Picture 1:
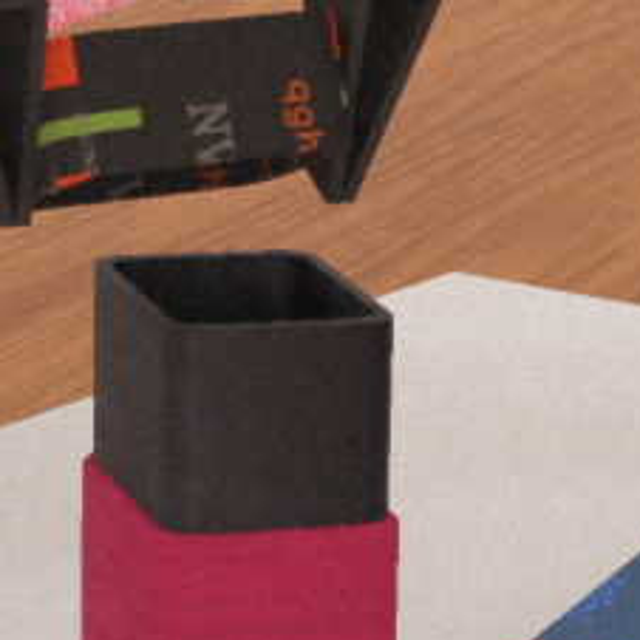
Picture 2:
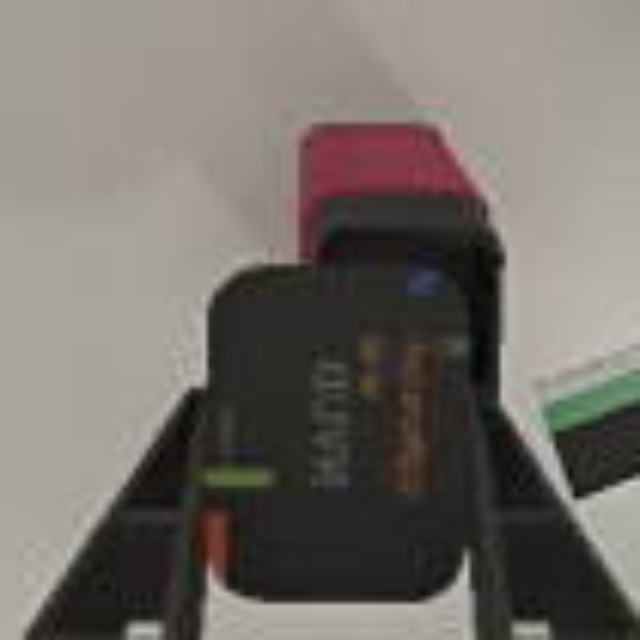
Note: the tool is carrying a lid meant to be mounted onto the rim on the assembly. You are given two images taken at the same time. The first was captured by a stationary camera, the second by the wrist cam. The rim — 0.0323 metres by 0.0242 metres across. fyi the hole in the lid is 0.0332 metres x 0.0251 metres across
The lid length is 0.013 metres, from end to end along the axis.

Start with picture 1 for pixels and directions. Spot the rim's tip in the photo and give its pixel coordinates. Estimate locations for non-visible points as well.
(241,288)
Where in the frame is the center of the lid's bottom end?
(172,181)
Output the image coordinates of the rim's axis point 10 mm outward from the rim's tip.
(242,192)
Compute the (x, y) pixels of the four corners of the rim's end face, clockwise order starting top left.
(85,256), (306,248), (403,321), (169,331)
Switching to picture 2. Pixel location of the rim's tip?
(408,350)
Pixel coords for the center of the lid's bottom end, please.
(341,430)
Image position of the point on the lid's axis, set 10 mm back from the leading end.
(337,433)
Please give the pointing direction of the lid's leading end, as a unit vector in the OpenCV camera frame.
[0.04, 0.04, 1.00]
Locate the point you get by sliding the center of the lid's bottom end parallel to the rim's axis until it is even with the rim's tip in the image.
(337,396)
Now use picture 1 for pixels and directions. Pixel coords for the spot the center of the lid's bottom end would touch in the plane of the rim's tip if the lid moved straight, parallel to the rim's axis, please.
(171,305)
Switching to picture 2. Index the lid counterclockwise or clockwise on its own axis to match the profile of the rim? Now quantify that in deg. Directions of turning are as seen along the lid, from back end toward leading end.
0°
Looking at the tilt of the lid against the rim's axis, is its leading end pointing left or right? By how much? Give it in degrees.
Right, 1°
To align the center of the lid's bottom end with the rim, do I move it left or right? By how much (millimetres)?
Right, 10.1 mm
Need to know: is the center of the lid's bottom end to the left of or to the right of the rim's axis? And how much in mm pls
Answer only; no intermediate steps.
Left, 10.1 mm
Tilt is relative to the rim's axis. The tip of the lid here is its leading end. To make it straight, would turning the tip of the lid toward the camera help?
Yes
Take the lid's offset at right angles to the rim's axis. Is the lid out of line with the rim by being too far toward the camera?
No
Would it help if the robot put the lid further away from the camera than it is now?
No
